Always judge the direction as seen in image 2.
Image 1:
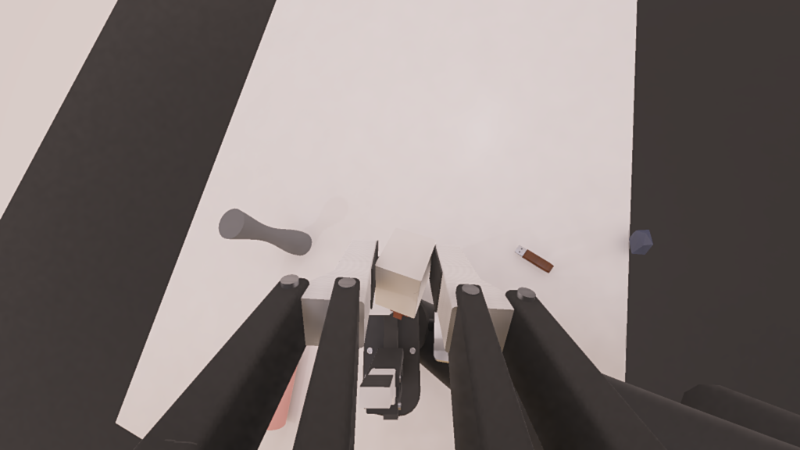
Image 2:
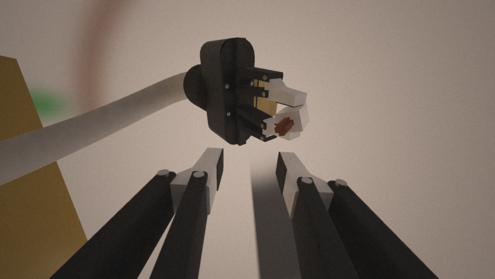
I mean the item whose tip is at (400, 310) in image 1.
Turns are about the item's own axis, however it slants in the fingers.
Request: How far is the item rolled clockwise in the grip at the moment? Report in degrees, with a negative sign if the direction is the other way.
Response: -18.9
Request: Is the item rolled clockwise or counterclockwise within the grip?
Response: counterclockwise
